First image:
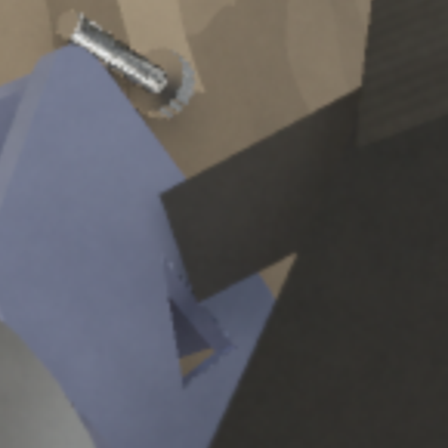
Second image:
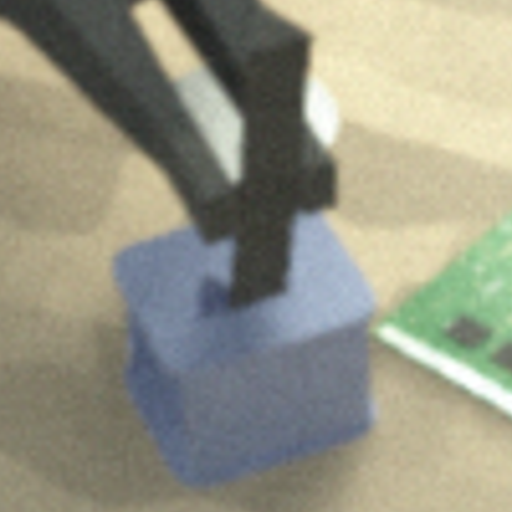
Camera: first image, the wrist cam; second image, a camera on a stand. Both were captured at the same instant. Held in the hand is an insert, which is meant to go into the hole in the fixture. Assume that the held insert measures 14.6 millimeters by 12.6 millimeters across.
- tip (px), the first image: (194, 259)
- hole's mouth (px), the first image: (194, 328)
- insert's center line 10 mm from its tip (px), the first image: (269, 220)
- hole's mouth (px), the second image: (219, 298)
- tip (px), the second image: (251, 289)
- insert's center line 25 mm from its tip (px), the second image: (256, 221)
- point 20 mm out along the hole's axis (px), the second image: (214, 232)
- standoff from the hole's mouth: 3.5 mm
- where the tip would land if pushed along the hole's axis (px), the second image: (251, 300)
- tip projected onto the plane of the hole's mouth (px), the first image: (168, 268)
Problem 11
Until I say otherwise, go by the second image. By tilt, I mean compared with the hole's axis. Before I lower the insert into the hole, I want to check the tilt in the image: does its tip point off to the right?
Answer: No
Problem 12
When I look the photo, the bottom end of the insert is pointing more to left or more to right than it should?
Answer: left
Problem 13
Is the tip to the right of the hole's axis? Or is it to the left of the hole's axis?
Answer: right
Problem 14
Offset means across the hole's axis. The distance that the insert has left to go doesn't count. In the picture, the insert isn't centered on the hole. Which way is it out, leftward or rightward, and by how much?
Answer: Rightward, 7.3 mm
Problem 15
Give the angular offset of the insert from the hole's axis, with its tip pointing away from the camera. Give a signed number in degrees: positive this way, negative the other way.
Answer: +11
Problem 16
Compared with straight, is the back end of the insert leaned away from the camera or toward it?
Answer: Toward the camera
